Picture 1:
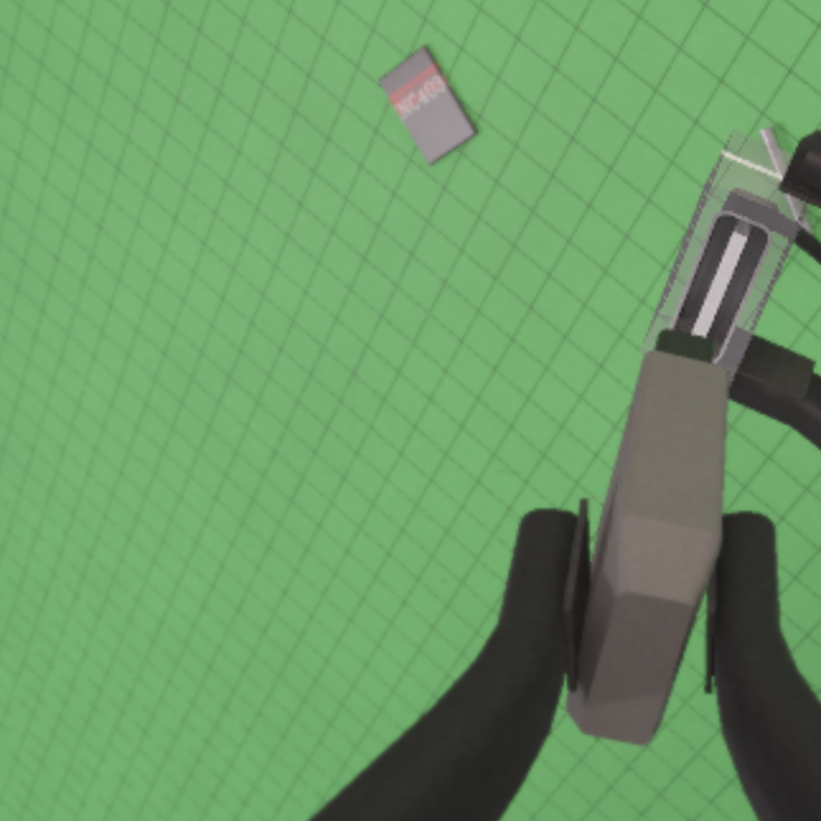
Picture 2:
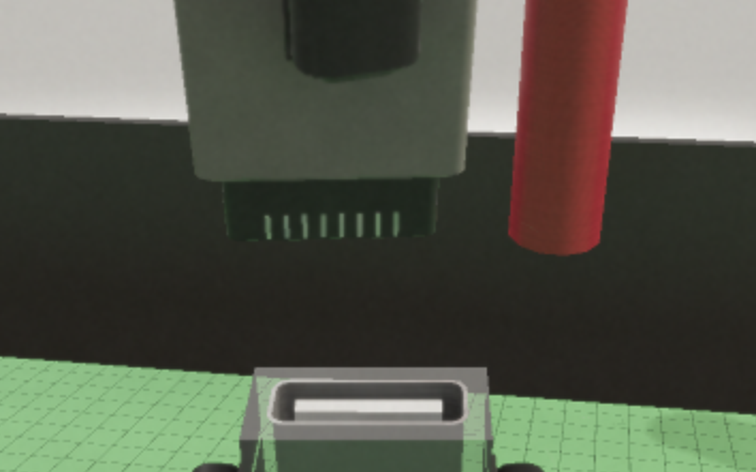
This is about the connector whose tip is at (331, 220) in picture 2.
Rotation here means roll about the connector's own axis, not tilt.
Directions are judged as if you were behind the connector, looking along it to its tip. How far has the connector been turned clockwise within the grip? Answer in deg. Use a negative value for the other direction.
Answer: +13

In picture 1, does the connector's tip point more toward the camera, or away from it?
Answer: Away

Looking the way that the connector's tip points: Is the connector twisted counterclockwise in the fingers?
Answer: No

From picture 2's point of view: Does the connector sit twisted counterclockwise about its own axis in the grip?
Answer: No
